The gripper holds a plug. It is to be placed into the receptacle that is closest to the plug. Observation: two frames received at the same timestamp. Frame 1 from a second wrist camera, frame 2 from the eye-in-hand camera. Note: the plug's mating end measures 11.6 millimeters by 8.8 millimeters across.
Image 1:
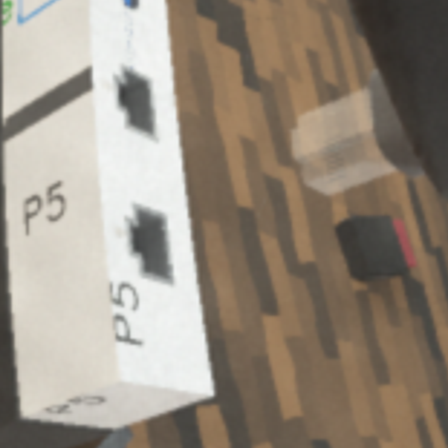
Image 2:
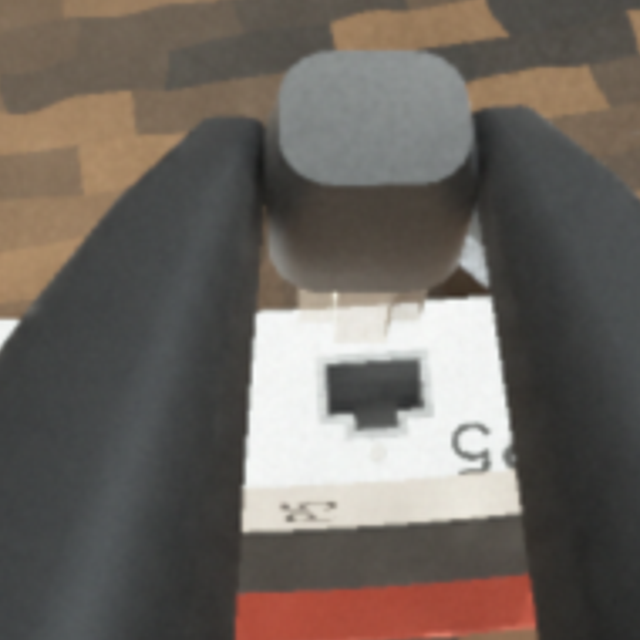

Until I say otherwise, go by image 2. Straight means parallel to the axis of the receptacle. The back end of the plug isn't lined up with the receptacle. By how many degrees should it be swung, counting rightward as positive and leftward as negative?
-4°

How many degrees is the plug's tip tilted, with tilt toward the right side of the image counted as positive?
-4°

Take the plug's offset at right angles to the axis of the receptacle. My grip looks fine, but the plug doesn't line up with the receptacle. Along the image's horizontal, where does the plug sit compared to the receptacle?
To the left of it.

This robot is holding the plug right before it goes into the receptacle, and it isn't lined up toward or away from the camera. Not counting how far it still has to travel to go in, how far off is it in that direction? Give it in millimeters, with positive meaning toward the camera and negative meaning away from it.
+3 mm
